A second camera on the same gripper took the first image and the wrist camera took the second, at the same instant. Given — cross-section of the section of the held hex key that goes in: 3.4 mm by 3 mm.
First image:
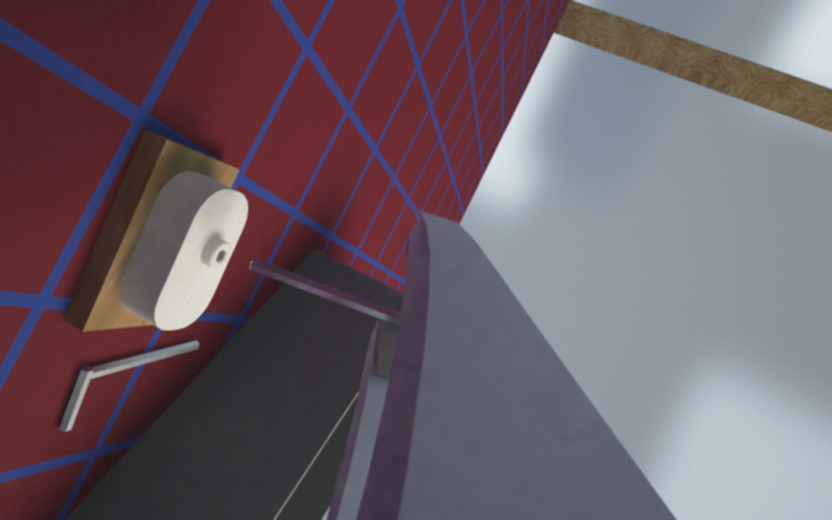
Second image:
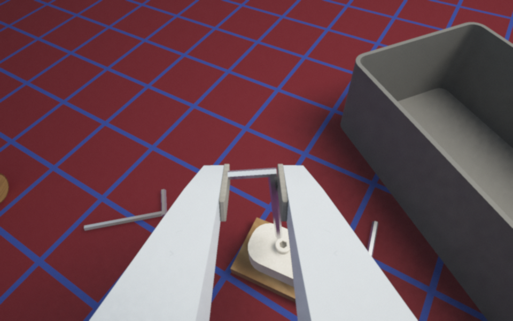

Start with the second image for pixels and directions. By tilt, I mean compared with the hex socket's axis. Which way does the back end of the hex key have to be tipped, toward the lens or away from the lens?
Toward the lens
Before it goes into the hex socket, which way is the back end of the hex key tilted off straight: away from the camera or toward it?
The back end is tilted 5° away from the camera.
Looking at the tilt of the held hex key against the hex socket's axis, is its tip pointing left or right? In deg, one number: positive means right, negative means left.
4
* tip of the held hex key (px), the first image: x=252, y=264
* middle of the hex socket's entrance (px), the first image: x=221, y=256
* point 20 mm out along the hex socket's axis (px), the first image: x=285, y=289
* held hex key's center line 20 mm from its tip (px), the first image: x=323, y=290
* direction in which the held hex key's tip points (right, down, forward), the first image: [-0.93, -0.33, 0.16]
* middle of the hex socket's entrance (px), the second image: x=283, y=244
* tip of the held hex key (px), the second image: x=278, y=236
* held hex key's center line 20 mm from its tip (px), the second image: x=276, y=212
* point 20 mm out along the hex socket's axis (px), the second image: x=284, y=226
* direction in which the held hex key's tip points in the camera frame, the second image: [0.11, 0.67, 0.74]
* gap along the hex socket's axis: 9.5 mm
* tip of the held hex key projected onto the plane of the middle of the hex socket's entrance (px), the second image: x=278, y=244
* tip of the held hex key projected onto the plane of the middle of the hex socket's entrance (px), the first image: x=223, y=248
